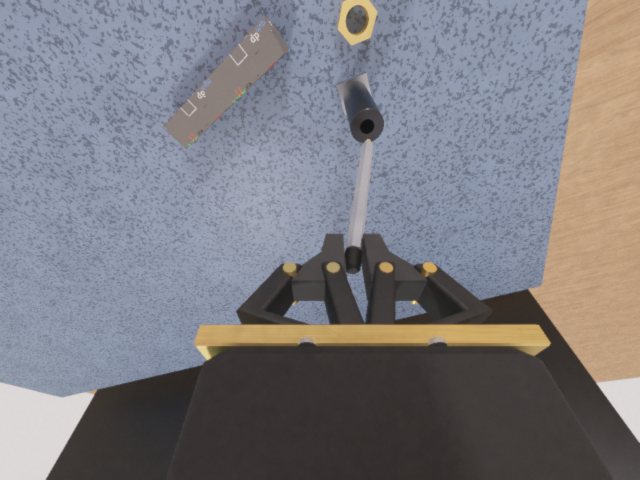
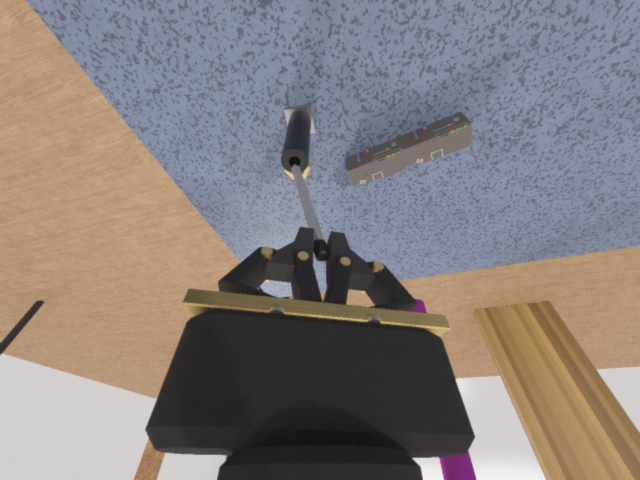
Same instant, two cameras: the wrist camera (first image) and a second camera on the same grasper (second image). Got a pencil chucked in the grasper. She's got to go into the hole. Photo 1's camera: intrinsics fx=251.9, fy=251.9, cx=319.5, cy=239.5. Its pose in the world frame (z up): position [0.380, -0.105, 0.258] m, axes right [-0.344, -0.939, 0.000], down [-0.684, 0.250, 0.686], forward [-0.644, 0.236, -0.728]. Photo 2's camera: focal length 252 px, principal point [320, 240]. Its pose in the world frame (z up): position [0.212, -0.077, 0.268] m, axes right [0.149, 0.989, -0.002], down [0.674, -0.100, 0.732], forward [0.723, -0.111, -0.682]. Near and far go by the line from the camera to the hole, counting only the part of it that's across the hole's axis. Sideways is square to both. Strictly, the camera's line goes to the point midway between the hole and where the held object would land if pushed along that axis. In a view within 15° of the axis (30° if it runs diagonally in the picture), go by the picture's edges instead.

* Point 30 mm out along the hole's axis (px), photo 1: [374, 145]
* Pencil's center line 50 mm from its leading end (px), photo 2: [305, 199]
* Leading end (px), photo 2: [294, 164]
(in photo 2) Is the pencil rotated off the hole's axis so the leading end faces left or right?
Left
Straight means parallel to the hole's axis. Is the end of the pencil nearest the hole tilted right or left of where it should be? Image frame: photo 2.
left
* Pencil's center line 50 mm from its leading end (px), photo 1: [362, 188]
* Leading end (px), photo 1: [368, 138]
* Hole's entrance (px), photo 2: [294, 161]
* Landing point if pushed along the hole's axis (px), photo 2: [295, 157]
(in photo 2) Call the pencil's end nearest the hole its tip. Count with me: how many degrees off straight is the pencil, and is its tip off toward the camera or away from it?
8 degrees, away from the camera.
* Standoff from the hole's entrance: 10.6 mm
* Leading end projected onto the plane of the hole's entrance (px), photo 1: [366, 132]
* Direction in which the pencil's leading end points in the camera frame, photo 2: [-0.21, -0.65, 0.73]
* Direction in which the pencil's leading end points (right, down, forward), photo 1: [0.19, -0.76, 0.62]
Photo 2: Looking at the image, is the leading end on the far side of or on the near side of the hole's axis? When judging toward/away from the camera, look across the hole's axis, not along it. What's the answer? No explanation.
Near side
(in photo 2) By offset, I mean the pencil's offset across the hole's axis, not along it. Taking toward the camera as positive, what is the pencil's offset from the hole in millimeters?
3.8 mm
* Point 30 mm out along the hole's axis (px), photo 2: [291, 183]
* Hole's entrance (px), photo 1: [367, 126]
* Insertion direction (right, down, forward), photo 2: [0.00, -0.73, 0.68]
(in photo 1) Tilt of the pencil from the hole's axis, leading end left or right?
Right
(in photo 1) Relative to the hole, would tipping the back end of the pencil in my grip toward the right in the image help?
Yes
